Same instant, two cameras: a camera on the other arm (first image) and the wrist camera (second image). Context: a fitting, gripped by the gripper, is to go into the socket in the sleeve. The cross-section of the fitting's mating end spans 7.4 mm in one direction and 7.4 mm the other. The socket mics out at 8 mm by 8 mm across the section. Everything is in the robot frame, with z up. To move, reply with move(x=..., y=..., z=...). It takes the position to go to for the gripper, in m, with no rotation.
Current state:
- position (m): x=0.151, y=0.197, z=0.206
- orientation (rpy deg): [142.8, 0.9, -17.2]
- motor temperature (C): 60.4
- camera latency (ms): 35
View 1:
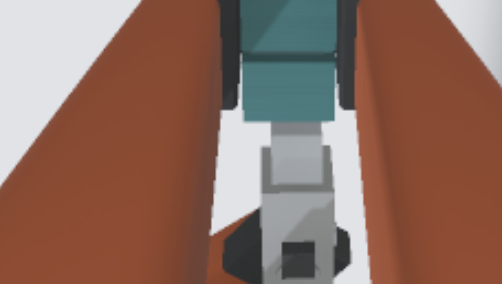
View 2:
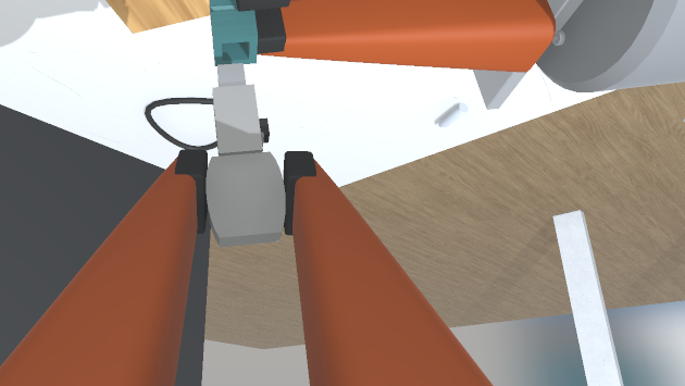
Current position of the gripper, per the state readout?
x=0.151, y=0.197, z=0.206
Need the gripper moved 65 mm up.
move(x=0.151, y=0.197, z=0.271)
